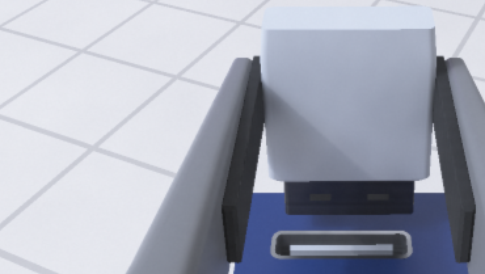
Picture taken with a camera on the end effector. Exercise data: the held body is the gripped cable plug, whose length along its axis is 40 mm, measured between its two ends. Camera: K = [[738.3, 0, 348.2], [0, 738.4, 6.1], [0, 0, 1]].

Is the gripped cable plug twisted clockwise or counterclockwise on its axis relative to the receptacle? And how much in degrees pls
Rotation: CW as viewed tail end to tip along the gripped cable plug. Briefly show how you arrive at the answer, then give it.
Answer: Across its tip, its midline runs from (285, 207) to (412, 206)
Matched to the receptacle, that would run from (285, 207) to (412, 206)
So it's rolled about 0°
Final answer: 0°
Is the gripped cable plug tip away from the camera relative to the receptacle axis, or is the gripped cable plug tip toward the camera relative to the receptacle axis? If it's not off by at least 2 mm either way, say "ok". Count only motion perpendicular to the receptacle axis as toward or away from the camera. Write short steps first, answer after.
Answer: Tip at (349, 206), receptacle at (341, 244)
Gap along the axis ≈ 5.3 mm
Pushed straight in, it lands at (349, 227)
Its miss has a component of 16.6 px away from the camera
Scale that way ≈ 3.99 px/mm
Offset = 16.6 / 3.99 = 4.2 mm
Final answer: away
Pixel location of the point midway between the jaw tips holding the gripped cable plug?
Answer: (348, 79)
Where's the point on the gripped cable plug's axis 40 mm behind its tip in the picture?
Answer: (348, 18)
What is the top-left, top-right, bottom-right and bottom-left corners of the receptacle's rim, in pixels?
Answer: (276, 233), (406, 233), (408, 255), (274, 255)
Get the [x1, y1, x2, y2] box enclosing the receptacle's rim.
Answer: [274, 233, 408, 255]
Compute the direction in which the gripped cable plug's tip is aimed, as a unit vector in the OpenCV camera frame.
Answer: [0.01, 0.88, 0.47]
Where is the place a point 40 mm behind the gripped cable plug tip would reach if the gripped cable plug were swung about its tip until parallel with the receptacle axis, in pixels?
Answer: (349, 19)
